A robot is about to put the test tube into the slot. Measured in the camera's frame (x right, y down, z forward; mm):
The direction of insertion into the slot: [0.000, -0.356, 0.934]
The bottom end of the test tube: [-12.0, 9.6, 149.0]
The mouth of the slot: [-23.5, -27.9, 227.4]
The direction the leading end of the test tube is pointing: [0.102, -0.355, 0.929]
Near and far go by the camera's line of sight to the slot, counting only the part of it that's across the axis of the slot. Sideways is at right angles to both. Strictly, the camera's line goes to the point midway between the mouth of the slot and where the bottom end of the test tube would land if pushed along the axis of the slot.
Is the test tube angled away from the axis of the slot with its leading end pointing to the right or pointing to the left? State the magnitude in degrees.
Right, 5.6°
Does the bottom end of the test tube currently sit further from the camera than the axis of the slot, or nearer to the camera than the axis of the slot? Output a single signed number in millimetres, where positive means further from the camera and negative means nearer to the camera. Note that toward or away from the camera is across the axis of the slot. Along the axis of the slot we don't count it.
+3.4
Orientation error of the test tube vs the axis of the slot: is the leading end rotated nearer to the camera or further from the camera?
Nearer
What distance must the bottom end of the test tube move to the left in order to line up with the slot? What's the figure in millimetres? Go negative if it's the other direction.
+13.1
